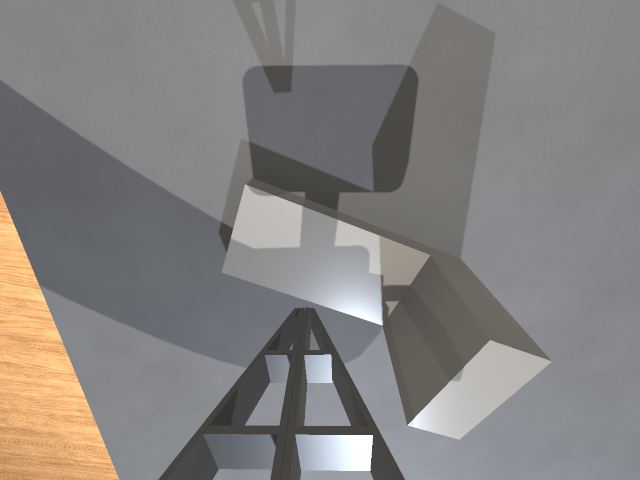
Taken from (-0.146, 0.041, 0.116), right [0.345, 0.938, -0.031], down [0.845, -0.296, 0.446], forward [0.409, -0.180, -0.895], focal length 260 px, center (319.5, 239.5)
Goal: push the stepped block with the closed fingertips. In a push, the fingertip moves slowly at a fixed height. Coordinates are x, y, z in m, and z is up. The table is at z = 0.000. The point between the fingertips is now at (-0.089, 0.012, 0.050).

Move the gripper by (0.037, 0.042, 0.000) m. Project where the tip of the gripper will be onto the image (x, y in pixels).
(446, 363)

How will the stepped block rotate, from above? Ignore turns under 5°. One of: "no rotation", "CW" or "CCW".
no rotation
